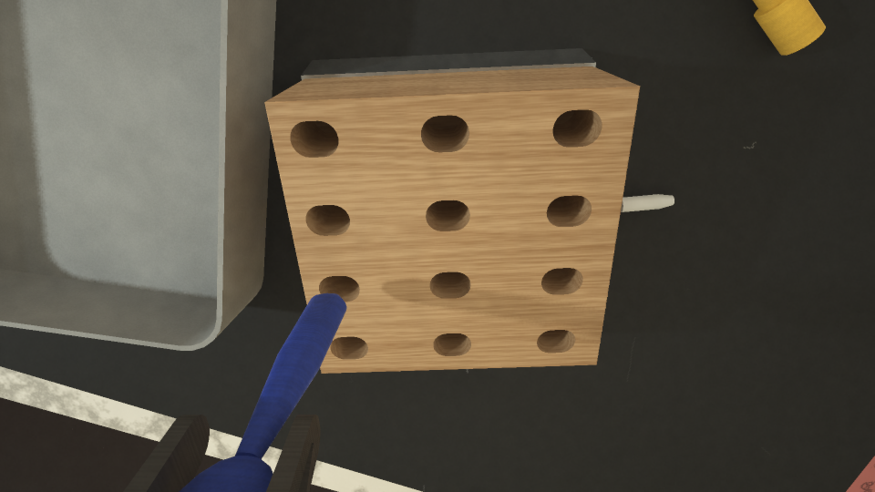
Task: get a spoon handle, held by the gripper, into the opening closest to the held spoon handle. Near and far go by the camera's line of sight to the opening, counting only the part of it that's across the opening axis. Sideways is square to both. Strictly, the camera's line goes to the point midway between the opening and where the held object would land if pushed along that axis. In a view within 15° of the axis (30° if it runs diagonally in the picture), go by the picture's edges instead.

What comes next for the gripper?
Tilt the spoon handle's tail end 5° right and 3° towards the camera, pivoting on its leading end. Shift the spoon handle 2 mm right and 4 mm away from the camera. Then slide it straight in.

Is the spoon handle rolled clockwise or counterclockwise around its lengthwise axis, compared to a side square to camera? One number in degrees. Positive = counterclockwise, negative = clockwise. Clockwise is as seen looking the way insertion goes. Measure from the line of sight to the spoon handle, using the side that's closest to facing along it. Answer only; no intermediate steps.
30

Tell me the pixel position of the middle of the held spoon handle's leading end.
(331, 299)

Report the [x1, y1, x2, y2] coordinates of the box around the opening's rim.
[318, 276, 359, 302]

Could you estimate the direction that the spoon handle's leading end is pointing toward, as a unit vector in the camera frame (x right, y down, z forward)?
[0.10, -0.47, 0.87]

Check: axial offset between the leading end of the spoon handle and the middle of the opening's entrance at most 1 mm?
No

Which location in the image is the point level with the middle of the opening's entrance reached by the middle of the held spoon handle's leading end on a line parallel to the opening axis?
(338, 279)
